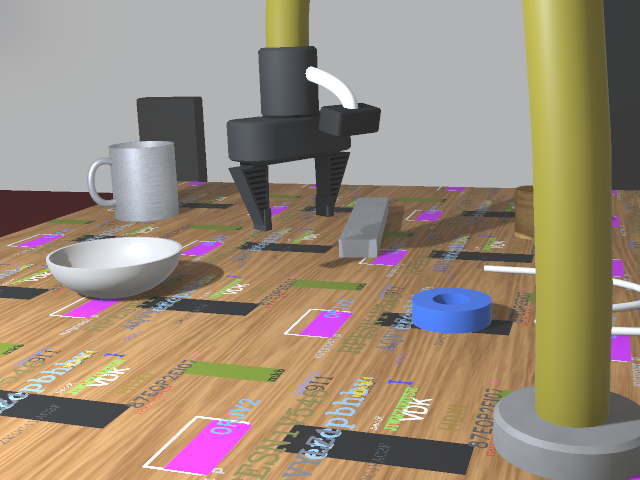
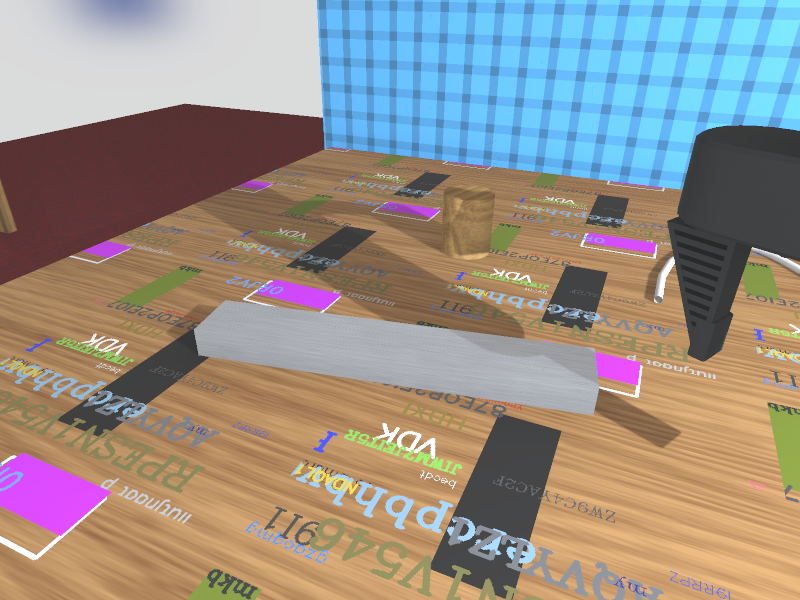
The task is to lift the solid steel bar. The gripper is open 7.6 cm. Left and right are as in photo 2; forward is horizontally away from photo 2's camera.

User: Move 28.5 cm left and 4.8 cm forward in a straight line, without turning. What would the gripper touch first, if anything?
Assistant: Nothing
